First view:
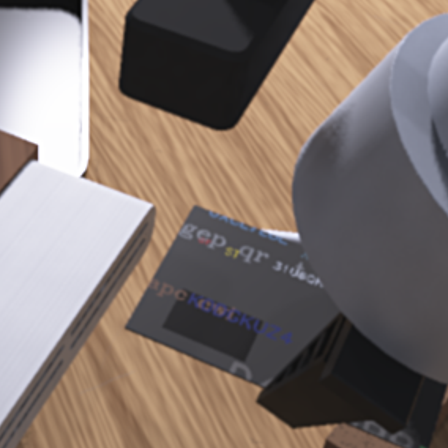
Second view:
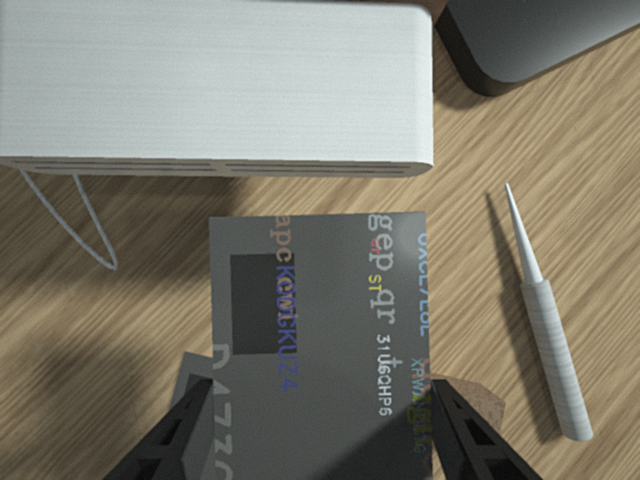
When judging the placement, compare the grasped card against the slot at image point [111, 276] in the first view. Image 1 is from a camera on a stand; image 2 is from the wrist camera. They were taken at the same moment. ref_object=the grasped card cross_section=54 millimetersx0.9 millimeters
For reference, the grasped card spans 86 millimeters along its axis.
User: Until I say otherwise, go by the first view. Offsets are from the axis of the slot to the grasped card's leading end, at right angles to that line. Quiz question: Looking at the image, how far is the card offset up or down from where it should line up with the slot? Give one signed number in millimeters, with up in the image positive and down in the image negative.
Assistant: +9.4 mm
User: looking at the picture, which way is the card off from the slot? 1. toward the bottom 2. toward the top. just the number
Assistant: 2
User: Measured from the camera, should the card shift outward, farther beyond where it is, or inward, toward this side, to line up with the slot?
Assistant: Outward
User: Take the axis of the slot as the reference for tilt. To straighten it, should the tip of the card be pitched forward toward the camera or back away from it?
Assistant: The tip should be pitched back away from the camera.
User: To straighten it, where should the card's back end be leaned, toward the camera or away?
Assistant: It should be leaned toward the camera.
